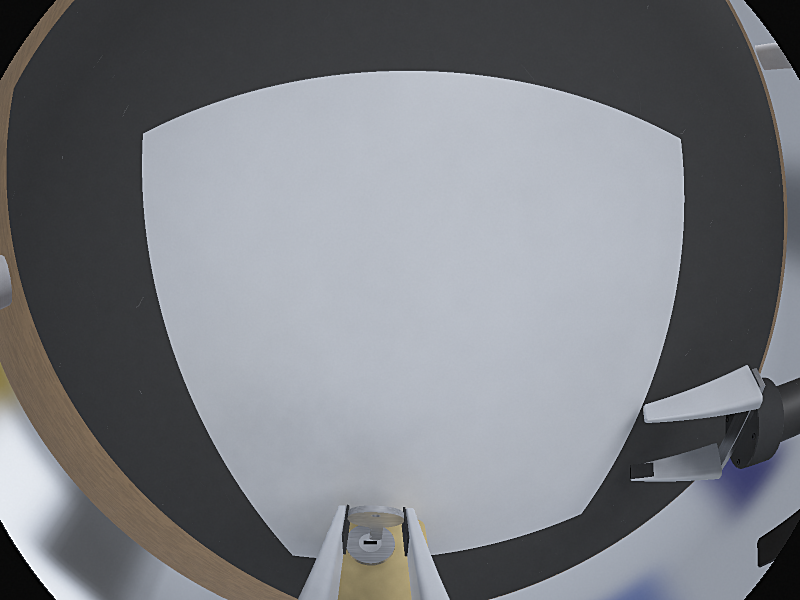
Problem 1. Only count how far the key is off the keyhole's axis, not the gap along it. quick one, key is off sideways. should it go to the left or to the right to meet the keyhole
to the left

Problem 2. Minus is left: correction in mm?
-2.9 mm

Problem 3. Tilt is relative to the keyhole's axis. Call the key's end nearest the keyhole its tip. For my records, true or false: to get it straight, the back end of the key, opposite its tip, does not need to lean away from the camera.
False

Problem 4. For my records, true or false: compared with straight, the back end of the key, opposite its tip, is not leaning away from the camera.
True

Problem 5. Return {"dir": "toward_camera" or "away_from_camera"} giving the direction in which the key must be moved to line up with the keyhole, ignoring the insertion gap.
{"dir": "toward_camera"}
